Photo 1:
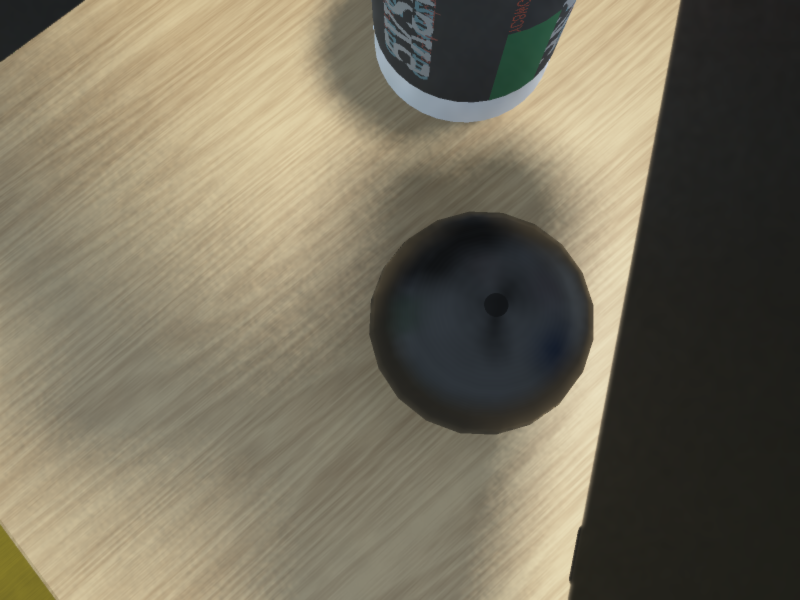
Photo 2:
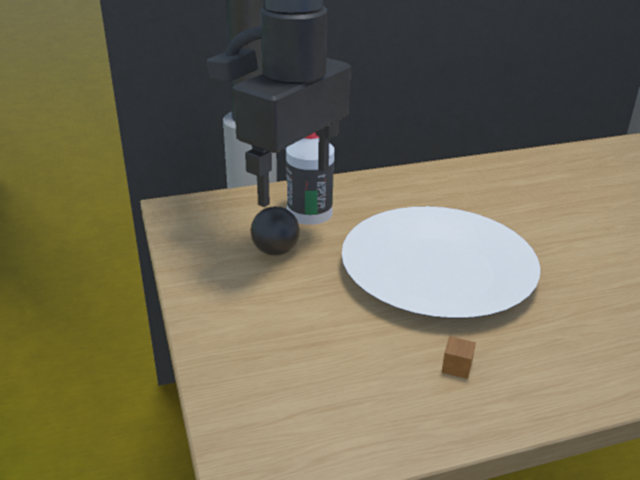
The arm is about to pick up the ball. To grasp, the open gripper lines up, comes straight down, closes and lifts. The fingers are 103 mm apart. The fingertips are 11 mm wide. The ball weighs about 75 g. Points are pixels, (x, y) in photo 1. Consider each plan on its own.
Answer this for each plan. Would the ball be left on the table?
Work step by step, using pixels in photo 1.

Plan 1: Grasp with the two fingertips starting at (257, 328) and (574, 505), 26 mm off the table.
Way in: clear.
The fingers overlap it by 22 mm from their tips.
They only catch its edge, so the first finger pushes it aside.
Answer: Yes

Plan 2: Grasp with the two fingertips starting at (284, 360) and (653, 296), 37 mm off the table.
Way in: clear.
The fingers overlap it by 25 mm from their tips.
Width at the pads: 59 mm
Once gripped, the pads press on it about 10° from head-on.
Weight: about 75 g
Center of mass: (479, 322), 2 mm horizontally from the middle of where it's gripped
The pads can hold that.
Answer: No
